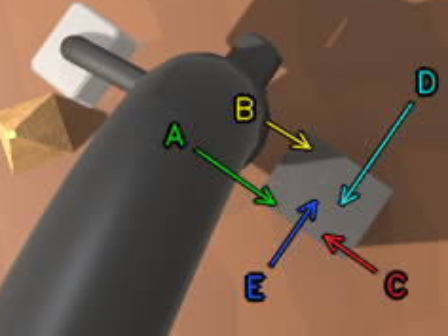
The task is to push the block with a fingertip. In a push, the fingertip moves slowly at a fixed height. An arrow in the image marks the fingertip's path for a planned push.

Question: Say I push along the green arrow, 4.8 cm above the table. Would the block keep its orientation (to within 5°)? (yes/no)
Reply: no
